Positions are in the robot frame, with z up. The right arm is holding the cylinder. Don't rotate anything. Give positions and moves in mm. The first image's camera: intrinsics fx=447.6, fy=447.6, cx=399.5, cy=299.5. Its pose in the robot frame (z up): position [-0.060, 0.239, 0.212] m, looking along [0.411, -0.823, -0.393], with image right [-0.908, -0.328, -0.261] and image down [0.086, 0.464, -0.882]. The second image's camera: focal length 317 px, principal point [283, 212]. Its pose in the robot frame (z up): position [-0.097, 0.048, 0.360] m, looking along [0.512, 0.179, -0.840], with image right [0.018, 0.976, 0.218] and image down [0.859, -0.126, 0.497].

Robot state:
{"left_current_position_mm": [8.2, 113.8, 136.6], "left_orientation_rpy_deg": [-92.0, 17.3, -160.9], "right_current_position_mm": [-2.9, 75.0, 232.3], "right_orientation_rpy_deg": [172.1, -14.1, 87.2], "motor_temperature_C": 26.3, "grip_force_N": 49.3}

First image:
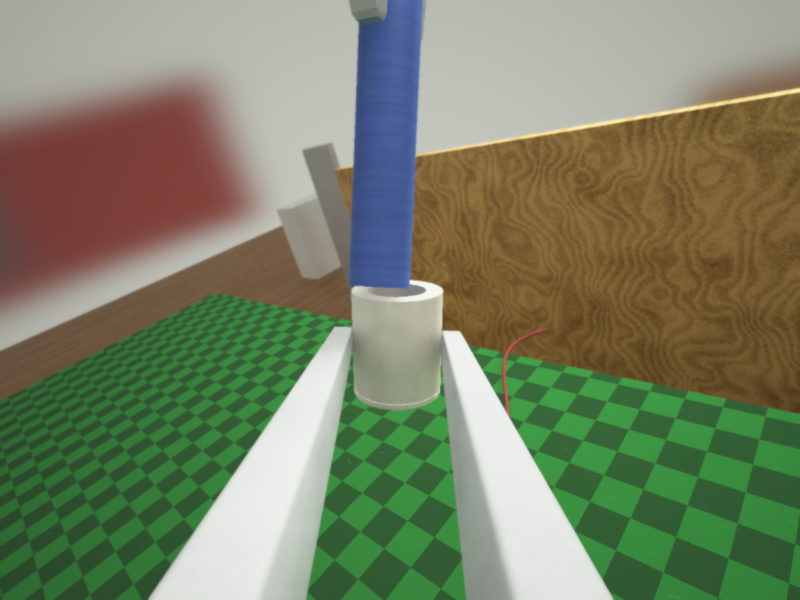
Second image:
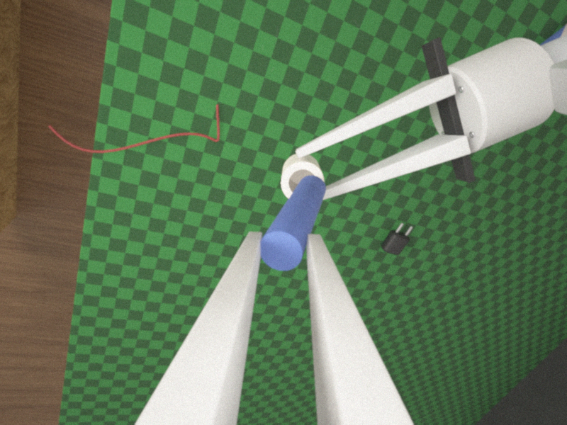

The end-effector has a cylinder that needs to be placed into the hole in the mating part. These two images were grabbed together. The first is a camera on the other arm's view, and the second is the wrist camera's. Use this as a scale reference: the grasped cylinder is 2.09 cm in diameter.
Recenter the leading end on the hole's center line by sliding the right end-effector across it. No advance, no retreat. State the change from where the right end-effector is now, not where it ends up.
[-3.7, -6.5, -2.4]
